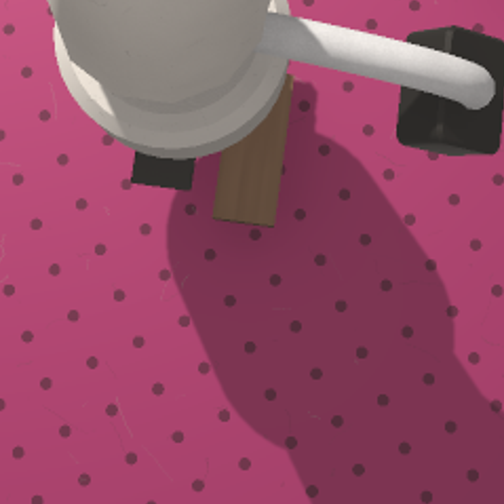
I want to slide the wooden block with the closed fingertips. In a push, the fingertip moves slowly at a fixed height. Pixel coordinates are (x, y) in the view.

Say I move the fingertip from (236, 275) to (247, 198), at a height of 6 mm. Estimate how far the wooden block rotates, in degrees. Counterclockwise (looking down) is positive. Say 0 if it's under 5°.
0
